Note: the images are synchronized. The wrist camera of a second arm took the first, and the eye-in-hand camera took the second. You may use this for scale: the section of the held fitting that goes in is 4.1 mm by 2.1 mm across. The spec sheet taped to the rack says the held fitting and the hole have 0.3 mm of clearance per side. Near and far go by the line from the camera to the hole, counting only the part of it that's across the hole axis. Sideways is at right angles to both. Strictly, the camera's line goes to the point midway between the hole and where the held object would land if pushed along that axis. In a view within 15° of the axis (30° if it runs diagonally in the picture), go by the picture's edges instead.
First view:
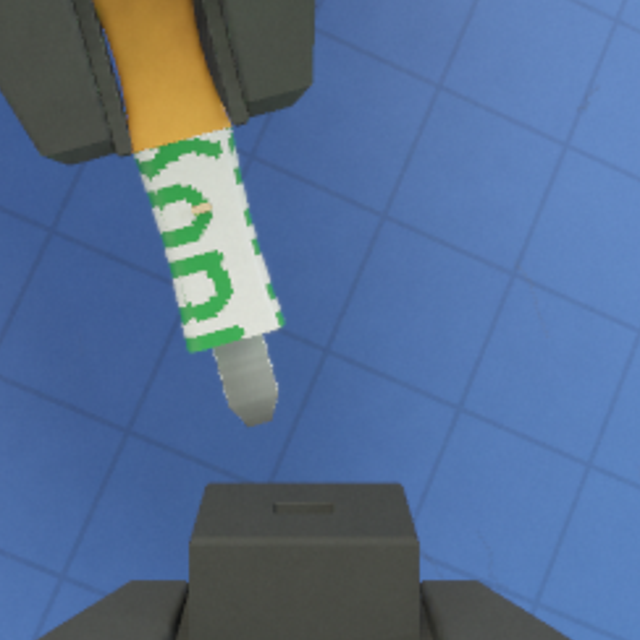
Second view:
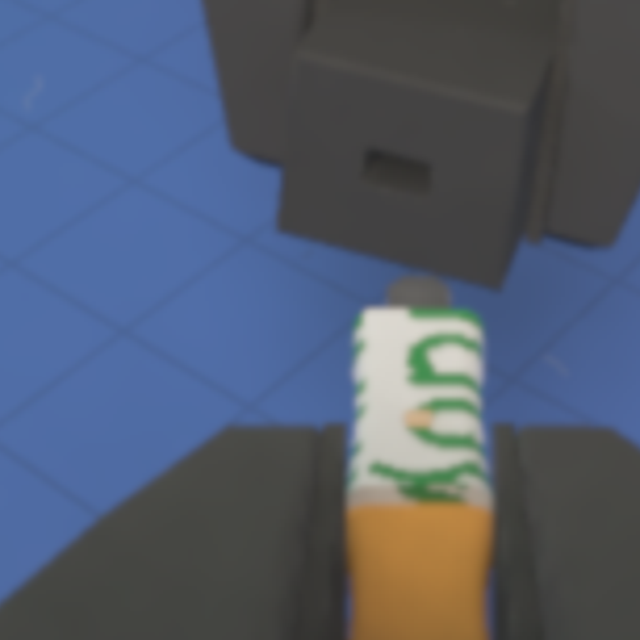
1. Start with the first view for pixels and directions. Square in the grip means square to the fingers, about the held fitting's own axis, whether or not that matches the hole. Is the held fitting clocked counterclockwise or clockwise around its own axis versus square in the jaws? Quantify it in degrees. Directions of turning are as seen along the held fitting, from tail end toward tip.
0.0 degrees
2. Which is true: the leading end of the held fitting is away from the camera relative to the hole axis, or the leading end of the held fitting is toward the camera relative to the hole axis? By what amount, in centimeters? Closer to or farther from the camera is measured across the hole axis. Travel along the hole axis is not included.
away, 0.39 cm
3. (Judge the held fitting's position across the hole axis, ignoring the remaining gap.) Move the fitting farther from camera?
No
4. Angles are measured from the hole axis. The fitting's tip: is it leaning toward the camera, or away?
away
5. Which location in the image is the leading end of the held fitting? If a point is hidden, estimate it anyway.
(259, 422)
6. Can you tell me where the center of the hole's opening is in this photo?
(304, 507)
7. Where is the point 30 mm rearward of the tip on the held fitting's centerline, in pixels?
(158, 55)
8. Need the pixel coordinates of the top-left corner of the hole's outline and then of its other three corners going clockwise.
(274, 502), (334, 502), (335, 513), (273, 513)
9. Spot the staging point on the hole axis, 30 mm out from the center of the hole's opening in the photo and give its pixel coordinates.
(304, 113)
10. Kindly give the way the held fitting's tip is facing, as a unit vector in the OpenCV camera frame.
[0.26, 0.96, 0.06]
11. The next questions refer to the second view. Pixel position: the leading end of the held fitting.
(418, 282)
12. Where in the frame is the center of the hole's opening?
(396, 174)
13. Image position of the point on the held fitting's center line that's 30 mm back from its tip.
(418, 626)
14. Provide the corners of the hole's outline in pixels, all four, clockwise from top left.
(365, 148), (432, 165), (427, 200), (361, 183)
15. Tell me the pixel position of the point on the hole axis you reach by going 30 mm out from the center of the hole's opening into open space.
(240, 461)
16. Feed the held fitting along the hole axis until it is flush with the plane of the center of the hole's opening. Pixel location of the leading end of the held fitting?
(440, 236)
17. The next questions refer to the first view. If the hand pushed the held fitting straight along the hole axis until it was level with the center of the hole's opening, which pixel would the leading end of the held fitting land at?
(259, 493)
